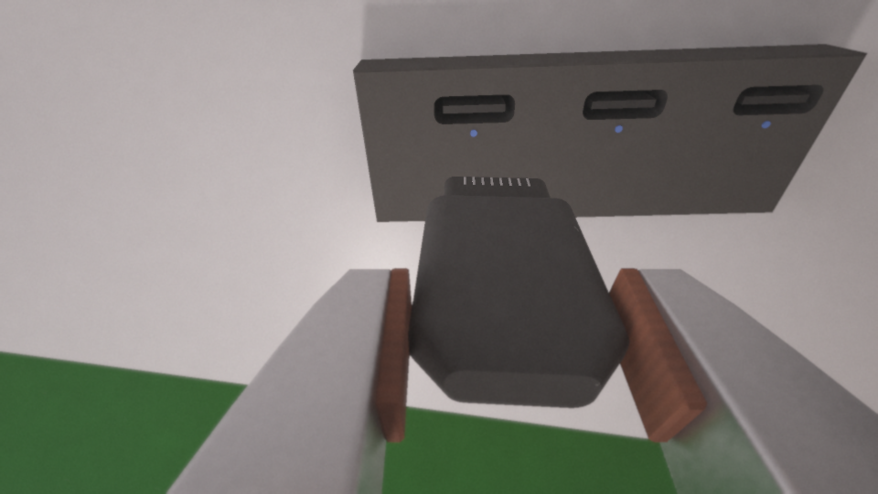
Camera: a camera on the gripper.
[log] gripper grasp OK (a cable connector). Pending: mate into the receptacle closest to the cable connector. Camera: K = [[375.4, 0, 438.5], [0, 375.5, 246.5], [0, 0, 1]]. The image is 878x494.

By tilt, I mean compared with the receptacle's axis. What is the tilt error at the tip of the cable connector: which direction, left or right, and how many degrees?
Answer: Right, 3°
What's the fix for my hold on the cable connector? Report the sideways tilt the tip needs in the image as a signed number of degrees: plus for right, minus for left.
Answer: -3°
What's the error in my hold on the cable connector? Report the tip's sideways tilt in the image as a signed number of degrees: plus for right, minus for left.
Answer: 3°
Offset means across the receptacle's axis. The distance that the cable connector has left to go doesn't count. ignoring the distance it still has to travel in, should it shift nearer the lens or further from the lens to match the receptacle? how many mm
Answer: nearer the lens, 7.3 mm
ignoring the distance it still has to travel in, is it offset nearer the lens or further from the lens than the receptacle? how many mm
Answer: further from the lens, 7.3 mm
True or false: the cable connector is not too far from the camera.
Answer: False
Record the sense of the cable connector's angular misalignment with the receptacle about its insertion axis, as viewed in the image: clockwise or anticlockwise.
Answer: clockwise
